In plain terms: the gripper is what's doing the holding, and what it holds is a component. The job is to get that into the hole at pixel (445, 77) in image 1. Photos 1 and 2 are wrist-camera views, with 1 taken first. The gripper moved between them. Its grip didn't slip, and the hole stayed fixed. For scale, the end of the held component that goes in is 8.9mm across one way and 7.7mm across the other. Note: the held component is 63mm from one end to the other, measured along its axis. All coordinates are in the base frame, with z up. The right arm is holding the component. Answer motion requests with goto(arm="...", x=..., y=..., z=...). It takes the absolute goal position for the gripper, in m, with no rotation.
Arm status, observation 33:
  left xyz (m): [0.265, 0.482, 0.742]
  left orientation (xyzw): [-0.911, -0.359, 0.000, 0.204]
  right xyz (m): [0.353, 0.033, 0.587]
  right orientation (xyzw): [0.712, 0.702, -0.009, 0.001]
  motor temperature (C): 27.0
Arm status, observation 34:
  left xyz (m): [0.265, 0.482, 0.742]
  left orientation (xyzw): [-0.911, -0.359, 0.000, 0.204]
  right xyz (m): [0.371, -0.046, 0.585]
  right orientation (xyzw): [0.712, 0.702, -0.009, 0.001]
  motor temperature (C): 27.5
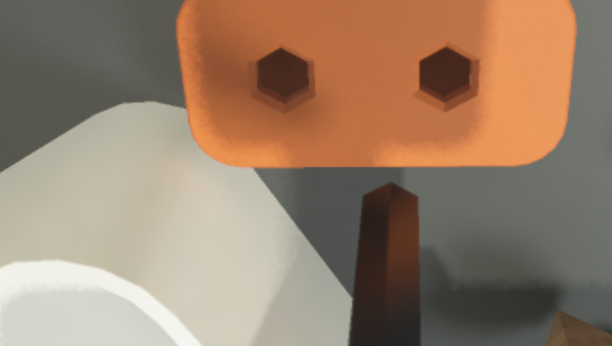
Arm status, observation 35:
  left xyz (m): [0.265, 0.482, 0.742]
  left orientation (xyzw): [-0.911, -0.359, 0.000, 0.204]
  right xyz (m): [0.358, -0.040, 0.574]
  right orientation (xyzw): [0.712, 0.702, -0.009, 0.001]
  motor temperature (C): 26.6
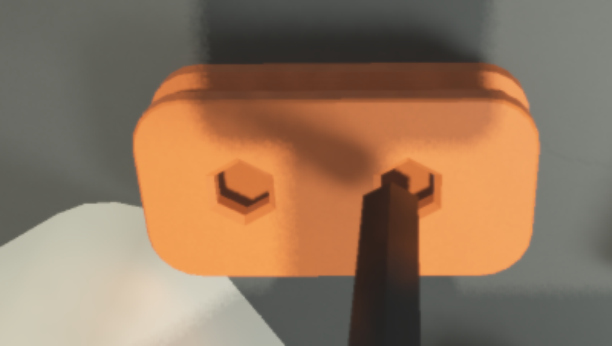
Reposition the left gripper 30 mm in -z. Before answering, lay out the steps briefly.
Now at [0.265, 0.482, 0.742]
Move by [0.000, 0.000, -0.030]
x: 0.265 + 0.000 = 0.265
y: 0.482 + 0.000 = 0.482
z: 0.742 - 0.030 = 0.712
Answer: goto(arm="left", x=0.265, y=0.482, z=0.712)
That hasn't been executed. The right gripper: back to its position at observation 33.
goto(arm="right", x=0.353, y=0.033, z=0.587)
